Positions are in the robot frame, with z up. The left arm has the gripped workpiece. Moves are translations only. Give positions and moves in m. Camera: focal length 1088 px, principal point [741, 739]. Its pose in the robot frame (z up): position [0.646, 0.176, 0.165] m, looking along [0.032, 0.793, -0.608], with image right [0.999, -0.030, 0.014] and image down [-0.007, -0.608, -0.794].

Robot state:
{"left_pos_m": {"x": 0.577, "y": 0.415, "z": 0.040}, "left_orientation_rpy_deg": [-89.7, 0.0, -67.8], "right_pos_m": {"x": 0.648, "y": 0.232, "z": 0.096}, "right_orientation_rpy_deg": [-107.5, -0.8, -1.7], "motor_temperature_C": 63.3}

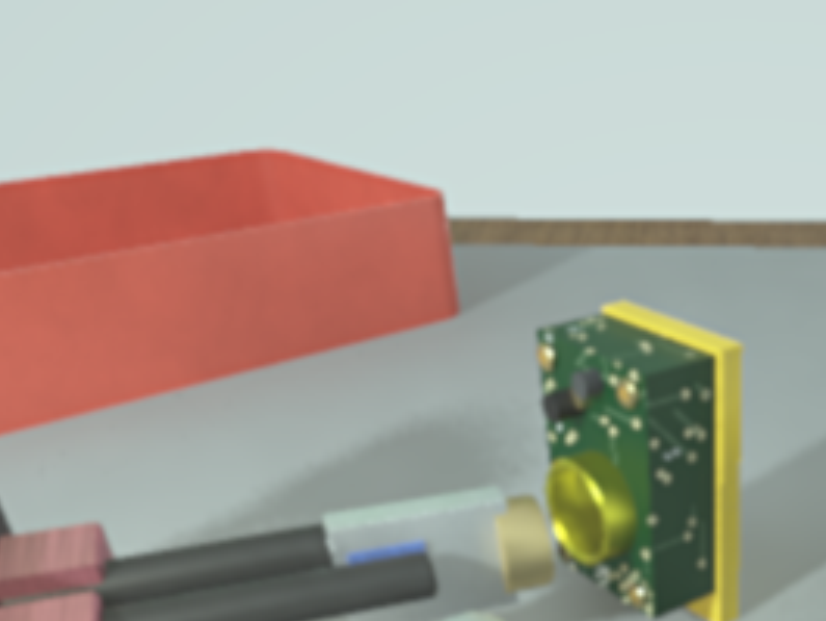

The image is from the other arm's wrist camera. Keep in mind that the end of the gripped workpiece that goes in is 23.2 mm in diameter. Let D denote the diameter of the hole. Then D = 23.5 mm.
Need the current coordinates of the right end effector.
{"x": 0.648, "y": 0.232, "z": 0.096}
